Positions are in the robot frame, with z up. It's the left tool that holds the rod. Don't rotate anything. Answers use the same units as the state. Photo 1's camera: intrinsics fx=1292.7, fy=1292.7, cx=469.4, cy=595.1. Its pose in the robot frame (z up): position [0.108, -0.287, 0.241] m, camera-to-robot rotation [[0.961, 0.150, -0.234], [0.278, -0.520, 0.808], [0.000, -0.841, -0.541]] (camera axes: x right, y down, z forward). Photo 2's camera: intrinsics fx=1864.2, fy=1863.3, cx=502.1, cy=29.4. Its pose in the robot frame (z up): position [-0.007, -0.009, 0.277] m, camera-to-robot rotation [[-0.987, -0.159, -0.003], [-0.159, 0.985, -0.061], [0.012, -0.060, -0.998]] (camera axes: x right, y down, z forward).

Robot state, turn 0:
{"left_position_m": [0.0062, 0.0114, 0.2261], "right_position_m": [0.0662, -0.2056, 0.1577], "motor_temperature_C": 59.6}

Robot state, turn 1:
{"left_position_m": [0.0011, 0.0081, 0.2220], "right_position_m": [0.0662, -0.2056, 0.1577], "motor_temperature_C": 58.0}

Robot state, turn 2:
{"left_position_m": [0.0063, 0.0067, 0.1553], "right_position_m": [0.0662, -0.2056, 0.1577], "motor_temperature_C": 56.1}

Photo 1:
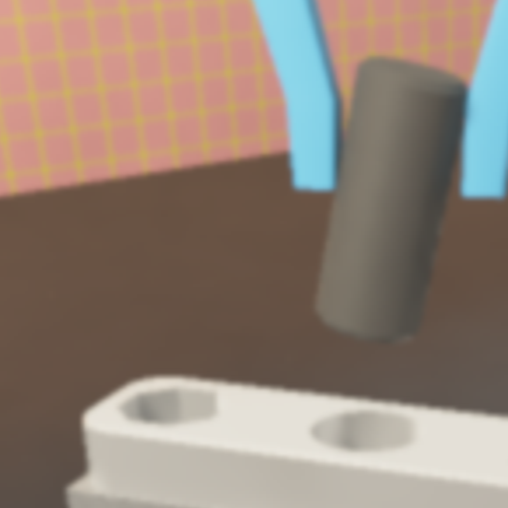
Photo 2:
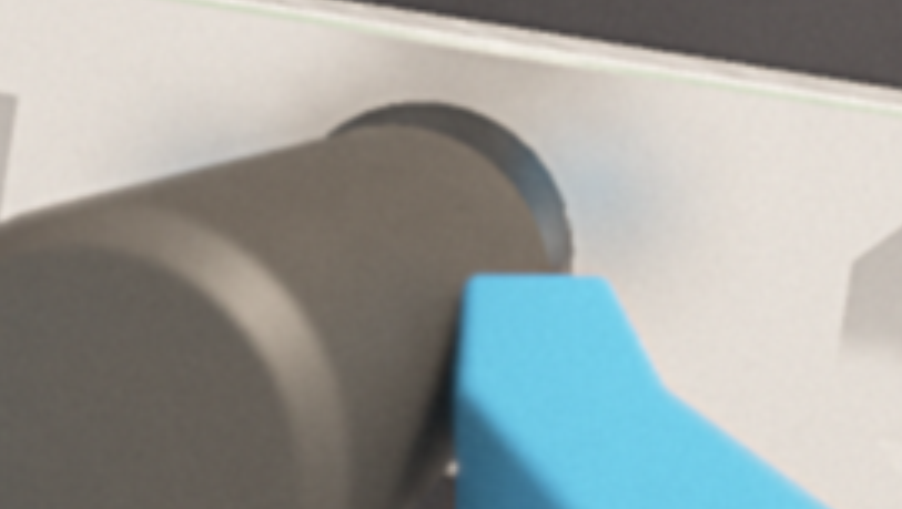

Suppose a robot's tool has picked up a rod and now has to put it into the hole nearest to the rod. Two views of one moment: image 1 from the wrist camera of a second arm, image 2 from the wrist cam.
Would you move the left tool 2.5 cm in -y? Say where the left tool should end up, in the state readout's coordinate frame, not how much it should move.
[0.0063, -0.0183, 0.1553]
